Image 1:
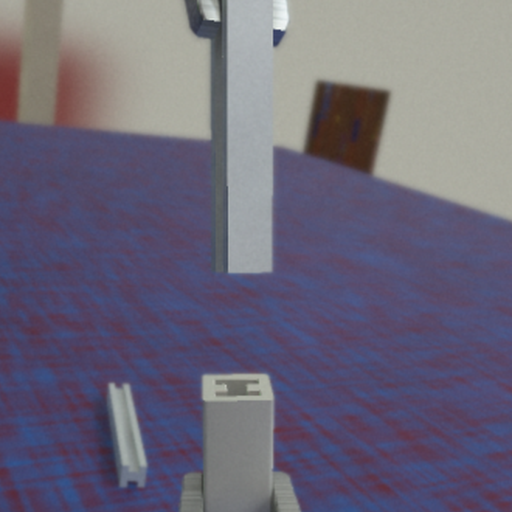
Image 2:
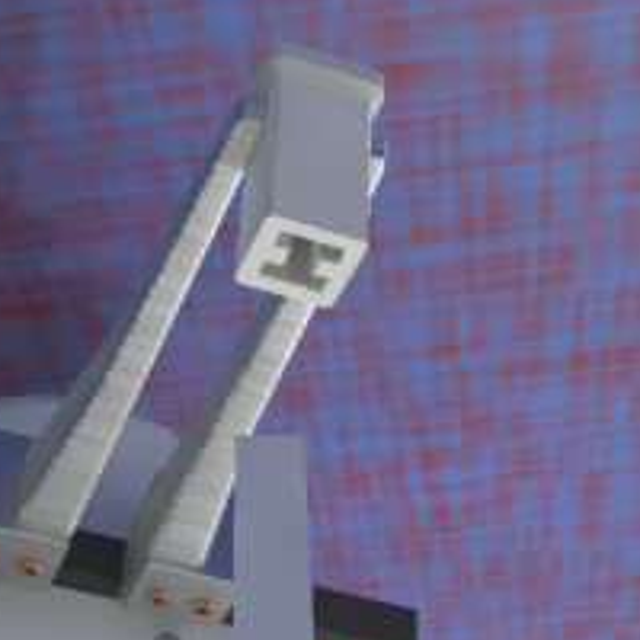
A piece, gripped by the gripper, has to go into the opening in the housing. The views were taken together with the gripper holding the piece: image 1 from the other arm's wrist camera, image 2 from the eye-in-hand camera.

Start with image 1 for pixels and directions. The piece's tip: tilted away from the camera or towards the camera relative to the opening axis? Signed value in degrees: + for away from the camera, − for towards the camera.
-12

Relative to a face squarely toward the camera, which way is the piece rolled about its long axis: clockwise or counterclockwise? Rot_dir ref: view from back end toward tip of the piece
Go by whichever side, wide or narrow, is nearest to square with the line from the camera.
counterclockwise

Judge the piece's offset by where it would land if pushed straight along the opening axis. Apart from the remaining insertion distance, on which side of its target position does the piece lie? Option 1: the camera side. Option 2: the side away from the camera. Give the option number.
1

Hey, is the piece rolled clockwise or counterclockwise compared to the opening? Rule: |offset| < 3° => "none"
counterclockwise

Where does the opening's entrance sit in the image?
(236,386)

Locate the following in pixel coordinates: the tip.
(241,272)

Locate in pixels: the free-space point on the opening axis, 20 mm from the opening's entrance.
(237,276)

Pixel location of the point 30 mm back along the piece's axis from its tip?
(240,78)

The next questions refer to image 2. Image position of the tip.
(268,460)

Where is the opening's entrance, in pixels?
(300,263)

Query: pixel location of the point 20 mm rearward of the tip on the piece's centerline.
(271,601)

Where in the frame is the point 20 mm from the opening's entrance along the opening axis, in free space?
(291,402)

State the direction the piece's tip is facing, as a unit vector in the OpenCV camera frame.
[-0.01, -0.64, 0.77]

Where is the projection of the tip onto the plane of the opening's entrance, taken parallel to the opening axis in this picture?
(280,303)

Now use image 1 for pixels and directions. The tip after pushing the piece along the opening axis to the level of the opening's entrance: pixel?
(240,404)

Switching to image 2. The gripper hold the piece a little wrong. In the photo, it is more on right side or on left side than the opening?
Left side

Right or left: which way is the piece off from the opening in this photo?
It's off to the left.

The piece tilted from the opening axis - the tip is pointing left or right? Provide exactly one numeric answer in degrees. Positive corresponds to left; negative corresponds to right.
4

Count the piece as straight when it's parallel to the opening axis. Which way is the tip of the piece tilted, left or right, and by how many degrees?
Left, 4 degrees
